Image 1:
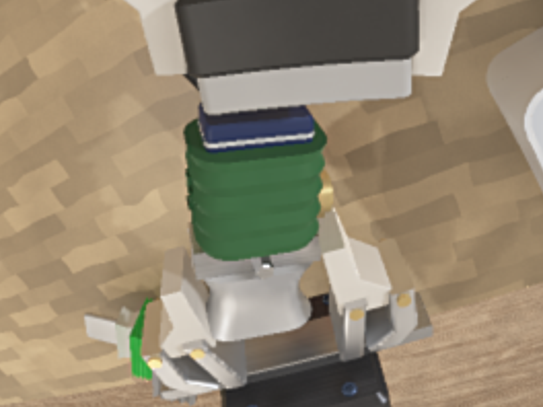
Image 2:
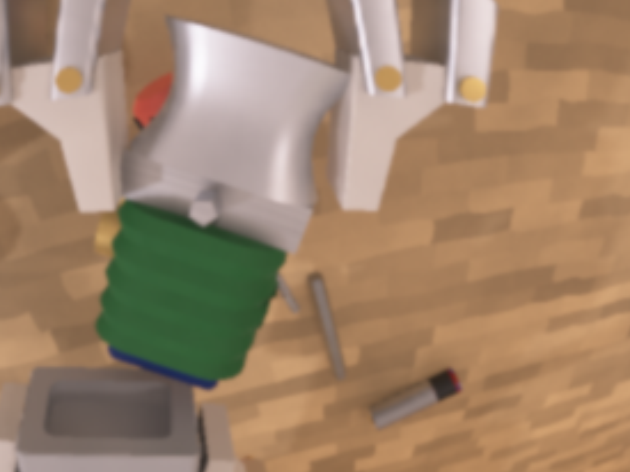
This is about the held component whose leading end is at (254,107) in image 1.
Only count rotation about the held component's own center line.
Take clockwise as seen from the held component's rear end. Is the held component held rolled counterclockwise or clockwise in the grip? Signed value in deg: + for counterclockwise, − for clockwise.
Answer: -9.7
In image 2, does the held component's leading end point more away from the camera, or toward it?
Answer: Away
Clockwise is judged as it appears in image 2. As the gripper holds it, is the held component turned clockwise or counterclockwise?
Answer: Clockwise
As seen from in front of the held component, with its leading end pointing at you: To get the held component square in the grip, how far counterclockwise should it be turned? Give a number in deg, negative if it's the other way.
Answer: -9.7
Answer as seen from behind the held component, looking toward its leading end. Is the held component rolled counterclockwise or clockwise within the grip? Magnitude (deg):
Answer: 9.7 degrees clockwise
